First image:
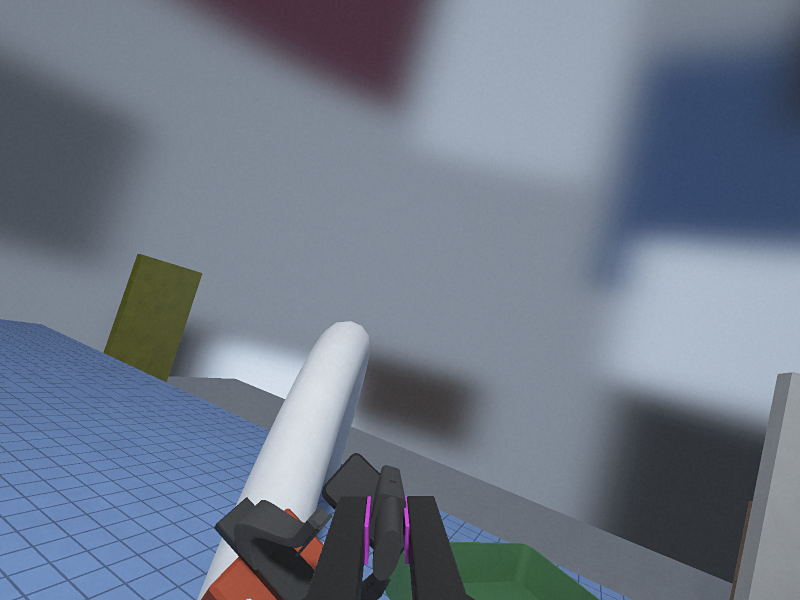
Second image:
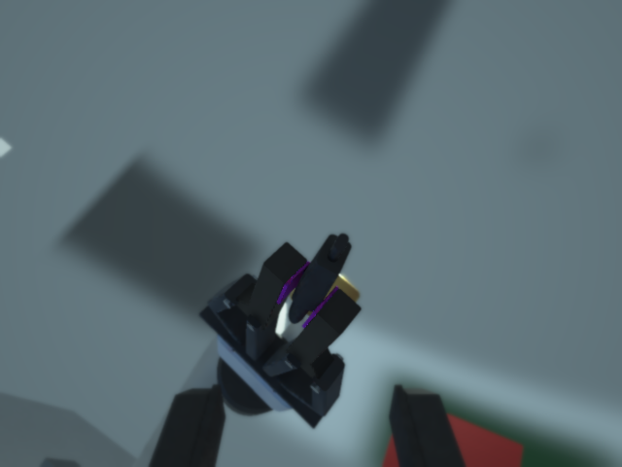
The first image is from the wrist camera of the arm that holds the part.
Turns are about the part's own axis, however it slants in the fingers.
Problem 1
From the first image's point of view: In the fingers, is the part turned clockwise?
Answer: yes
